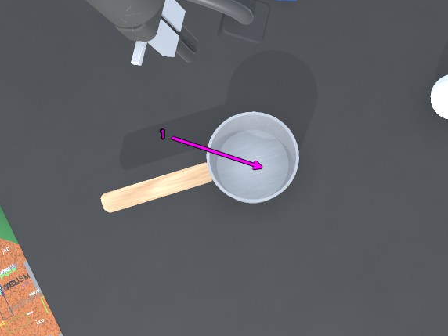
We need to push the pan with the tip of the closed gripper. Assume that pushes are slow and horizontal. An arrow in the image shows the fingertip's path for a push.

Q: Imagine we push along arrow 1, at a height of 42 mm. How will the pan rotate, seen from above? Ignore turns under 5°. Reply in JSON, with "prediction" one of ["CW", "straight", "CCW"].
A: {"prediction": "straight"}
